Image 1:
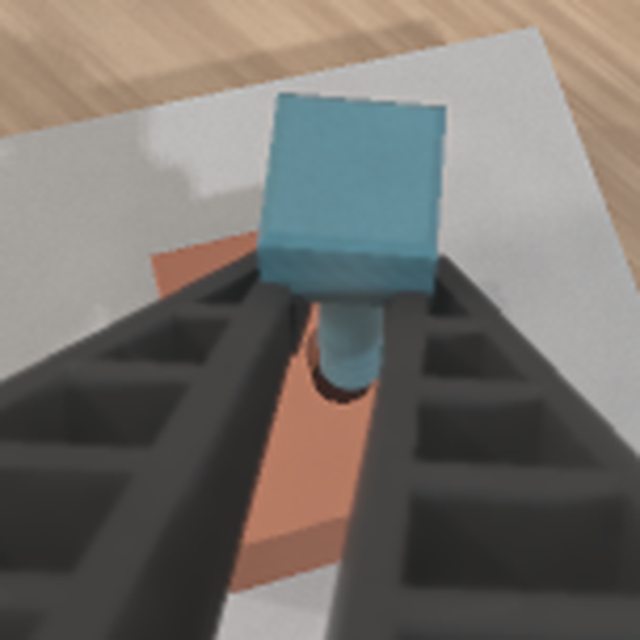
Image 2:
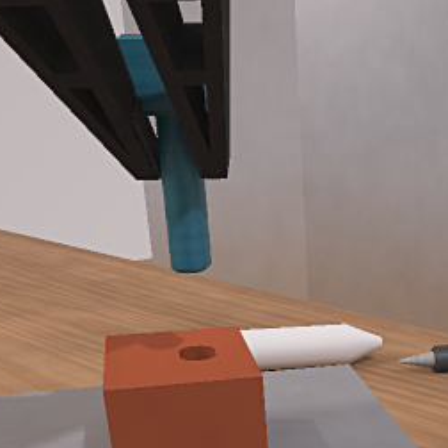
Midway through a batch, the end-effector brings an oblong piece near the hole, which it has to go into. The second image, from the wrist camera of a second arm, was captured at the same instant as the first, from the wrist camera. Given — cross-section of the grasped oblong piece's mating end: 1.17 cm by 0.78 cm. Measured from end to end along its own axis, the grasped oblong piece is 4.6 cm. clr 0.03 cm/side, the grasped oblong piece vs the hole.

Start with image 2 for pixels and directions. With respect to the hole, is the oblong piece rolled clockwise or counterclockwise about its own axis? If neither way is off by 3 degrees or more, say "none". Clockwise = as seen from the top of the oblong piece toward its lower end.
Clockwise
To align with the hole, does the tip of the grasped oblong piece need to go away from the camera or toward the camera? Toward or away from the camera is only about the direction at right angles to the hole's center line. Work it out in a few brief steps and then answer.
Image 2: lower end at (191, 268), hole at (197, 352)
Image 1: lower end at (353, 345), hole at (340, 361)
Let g be the gap along the axis, d the offset away from image 2's camera, and s the offset to the right in image 2
s ≈ 0.7 mm
In image 2 it looks 18.4 mm out along the axis: 0.96 g + 0.28 d = 18.4
In image 1 it looks 1.8 mm out along the axis: 0.35 g + 0.92 d + 0.15 s = 1.8
Solving: g = 21.0 mm, d = -6.1 mm
=> Away
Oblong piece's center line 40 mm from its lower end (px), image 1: (355, 195)
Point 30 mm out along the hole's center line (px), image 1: (336, 272)
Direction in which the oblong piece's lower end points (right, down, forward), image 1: [-0.13, 0.47, 0.87]
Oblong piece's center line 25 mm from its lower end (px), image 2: (180, 147)
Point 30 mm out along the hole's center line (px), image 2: (183, 222)
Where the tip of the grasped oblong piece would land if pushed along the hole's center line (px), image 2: (201, 360)
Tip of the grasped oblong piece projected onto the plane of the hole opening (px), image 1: (354, 401)
